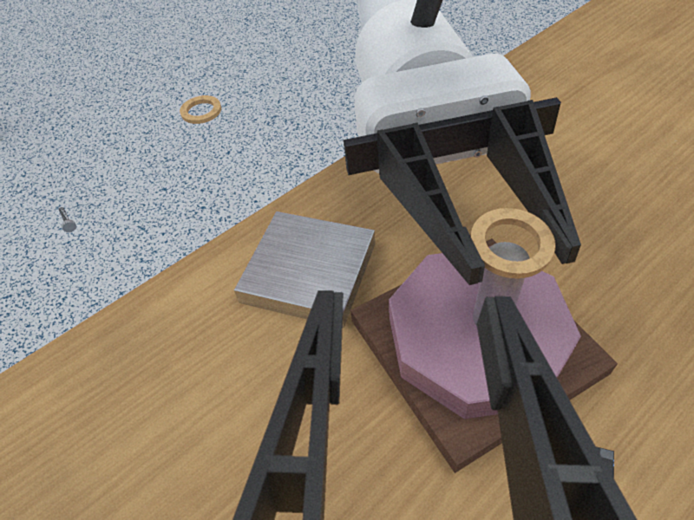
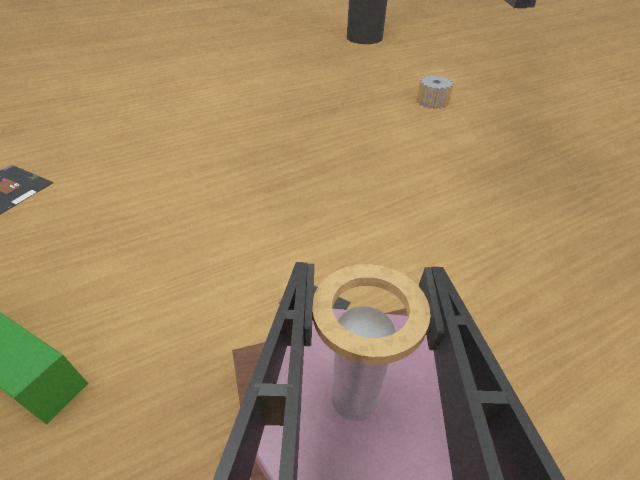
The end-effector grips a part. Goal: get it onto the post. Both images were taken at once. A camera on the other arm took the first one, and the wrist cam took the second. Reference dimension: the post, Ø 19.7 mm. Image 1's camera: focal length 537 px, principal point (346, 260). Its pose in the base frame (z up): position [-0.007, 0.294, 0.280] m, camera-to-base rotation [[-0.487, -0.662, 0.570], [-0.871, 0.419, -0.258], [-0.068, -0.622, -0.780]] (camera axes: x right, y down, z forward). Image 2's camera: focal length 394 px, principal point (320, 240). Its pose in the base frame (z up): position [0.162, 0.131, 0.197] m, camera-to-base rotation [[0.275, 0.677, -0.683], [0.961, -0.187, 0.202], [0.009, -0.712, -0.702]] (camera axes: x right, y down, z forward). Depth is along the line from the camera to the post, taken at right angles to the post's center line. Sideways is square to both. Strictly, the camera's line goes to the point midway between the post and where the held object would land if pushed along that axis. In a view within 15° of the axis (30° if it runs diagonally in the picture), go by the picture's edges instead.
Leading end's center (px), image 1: (510, 245)
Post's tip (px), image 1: (507, 258)
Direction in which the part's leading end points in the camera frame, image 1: [0.04, 0.58, 0.81]
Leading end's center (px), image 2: (369, 314)
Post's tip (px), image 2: (365, 330)
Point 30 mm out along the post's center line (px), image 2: (375, 271)
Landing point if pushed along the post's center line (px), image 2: (366, 330)
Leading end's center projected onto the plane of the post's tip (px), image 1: (507, 258)
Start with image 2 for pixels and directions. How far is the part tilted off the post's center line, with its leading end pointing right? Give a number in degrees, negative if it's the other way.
2
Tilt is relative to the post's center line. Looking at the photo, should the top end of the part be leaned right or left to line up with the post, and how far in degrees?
Right, 2°
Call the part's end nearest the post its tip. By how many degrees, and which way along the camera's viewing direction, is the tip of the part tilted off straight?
3° toward the camera
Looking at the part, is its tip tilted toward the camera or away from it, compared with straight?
toward
